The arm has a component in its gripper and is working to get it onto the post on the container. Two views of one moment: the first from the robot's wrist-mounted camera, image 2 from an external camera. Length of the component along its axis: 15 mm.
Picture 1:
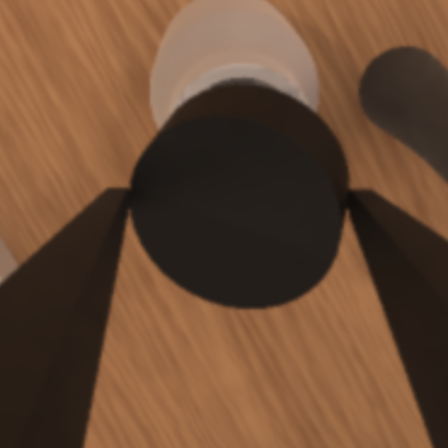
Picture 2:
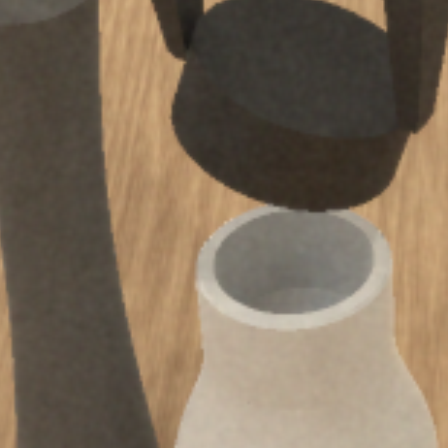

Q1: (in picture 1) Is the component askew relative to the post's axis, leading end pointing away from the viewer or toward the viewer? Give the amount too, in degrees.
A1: toward, 7°
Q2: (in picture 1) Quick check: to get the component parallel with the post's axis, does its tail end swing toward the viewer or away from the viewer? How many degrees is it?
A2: toward, 7°
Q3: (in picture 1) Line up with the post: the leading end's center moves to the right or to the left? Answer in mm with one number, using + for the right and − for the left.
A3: 0
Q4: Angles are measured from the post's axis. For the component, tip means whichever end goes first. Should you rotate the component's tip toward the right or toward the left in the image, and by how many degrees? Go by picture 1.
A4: Toward the left, 17°
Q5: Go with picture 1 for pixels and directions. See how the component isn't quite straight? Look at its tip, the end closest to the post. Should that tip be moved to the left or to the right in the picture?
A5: Left
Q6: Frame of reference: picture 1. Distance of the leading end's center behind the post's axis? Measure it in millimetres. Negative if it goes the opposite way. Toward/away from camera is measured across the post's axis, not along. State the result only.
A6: 0
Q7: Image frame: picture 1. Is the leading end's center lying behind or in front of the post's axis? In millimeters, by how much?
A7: 0 mm
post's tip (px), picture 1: (241, 137)
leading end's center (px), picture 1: (249, 176)
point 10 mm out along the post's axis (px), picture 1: (243, 150)
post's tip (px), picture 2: (294, 260)
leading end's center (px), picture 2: (285, 136)
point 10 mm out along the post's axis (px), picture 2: (291, 214)
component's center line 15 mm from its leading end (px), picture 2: (309, 63)
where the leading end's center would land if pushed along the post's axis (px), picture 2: (293, 259)
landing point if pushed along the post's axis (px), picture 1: (242, 137)
